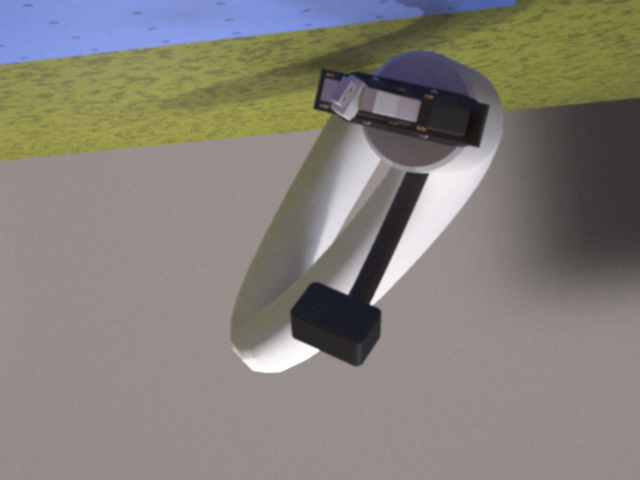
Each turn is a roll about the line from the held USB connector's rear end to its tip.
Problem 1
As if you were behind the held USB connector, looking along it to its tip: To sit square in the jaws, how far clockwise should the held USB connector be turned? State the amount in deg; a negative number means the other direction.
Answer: +17
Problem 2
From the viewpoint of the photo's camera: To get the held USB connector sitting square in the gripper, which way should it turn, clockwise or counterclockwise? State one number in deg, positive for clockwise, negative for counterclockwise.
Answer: -17
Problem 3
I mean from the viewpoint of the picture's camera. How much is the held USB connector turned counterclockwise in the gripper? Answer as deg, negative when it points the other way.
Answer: -17
